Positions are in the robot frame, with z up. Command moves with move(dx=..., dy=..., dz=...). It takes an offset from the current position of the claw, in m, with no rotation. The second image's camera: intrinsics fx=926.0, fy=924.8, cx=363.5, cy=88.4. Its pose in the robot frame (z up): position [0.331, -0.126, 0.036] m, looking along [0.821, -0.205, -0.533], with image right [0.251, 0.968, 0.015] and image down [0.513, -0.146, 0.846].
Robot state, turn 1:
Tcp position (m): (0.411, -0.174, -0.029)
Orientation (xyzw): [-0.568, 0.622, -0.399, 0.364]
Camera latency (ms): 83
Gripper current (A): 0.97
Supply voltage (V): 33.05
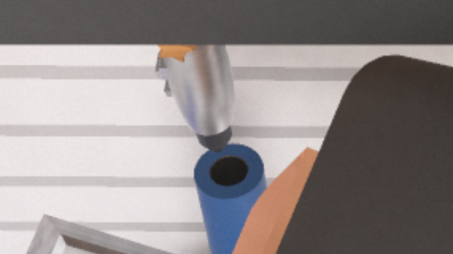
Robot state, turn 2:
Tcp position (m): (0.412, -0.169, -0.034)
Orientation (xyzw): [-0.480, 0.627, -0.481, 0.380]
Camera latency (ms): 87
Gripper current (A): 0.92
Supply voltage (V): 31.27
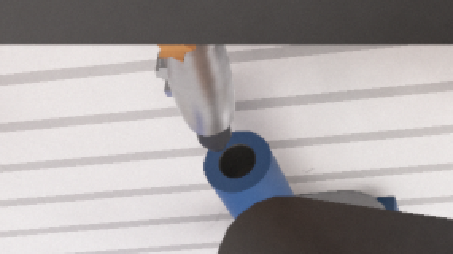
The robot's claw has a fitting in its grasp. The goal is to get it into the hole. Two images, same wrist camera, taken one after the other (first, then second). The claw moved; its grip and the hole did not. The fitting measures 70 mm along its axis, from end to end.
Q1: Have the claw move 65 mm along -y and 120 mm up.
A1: move(dx=0.000, dy=-0.065, dz=0.120)
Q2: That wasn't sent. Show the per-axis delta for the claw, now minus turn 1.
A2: (0.001, 0.005, -0.005)
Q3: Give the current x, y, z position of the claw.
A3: (0.412, -0.169, -0.034)
